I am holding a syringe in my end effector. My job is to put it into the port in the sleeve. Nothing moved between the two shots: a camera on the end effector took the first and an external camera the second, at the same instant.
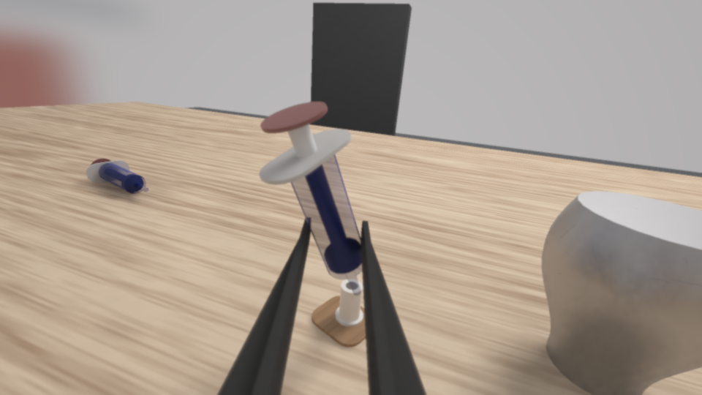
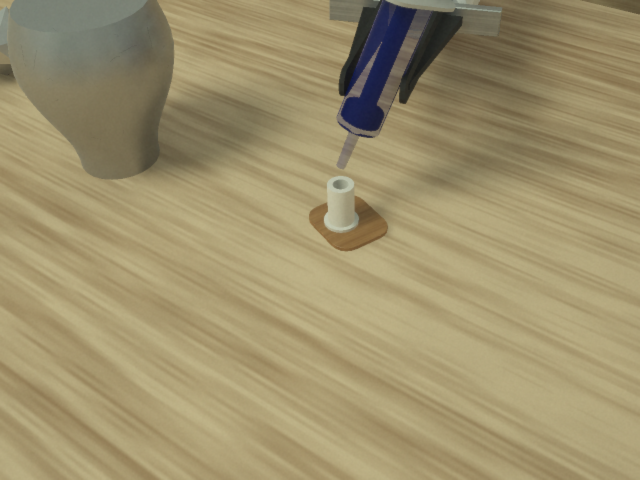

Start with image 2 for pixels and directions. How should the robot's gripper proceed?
Swing the syringe's back end 21° to the left and 6° nearer to the camera, pivoting on its lower end. Shift the syringe 9.4 mm nearer to the camera. Then guide it straight in.
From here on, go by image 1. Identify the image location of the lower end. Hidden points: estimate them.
(357, 292)
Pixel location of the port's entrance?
(351, 285)
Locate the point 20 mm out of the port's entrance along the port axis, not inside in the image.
(354, 255)
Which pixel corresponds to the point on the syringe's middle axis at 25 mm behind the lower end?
(345, 259)
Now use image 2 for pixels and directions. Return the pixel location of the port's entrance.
(340, 184)
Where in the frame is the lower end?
(340, 166)
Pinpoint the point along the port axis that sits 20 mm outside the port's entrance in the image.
(339, 147)
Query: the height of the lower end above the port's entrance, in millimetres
2.9 mm
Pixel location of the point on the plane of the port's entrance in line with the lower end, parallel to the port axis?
(340, 171)
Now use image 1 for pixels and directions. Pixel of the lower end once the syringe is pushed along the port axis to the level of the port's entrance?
(356, 296)
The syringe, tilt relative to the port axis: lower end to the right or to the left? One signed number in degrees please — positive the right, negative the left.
17
